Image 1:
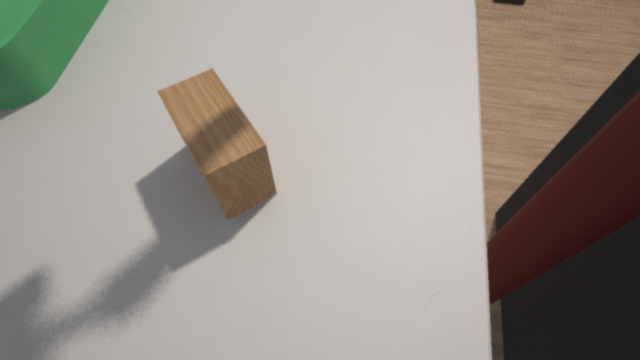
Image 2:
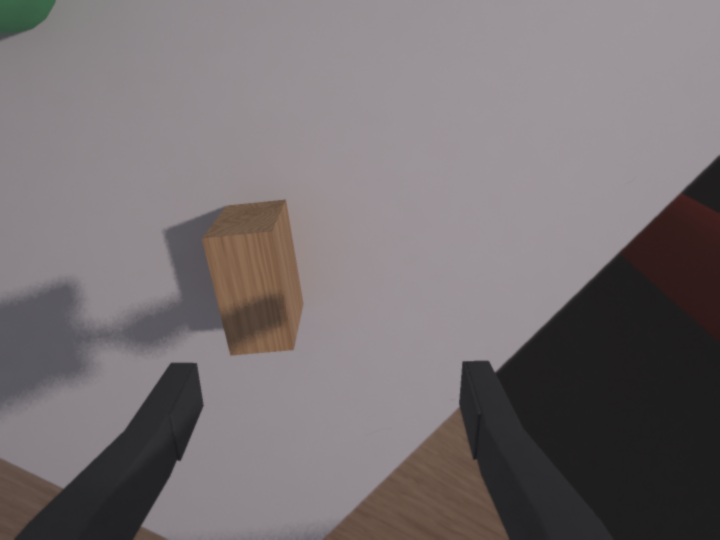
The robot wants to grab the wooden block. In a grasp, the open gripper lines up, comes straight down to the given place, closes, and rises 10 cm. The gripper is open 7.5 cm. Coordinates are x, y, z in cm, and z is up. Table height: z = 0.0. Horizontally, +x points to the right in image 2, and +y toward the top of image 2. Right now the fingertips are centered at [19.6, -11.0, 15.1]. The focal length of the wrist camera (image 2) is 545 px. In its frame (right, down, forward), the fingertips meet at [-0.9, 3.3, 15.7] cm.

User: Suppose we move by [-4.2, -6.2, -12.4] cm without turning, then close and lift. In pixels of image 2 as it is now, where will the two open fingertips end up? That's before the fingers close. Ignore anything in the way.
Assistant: [198, 339] and [336, 338]

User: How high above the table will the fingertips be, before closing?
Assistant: 2.6 cm

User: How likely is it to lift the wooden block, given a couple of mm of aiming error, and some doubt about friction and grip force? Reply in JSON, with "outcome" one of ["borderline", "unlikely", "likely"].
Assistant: {"outcome": "borderline"}

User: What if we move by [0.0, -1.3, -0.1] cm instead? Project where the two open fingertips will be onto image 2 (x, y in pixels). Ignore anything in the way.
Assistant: [208, 415] and [458, 414]

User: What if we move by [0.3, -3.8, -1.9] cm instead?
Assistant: [236, 442] and [451, 441]

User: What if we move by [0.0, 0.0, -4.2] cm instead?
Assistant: [232, 313] and [441, 312]
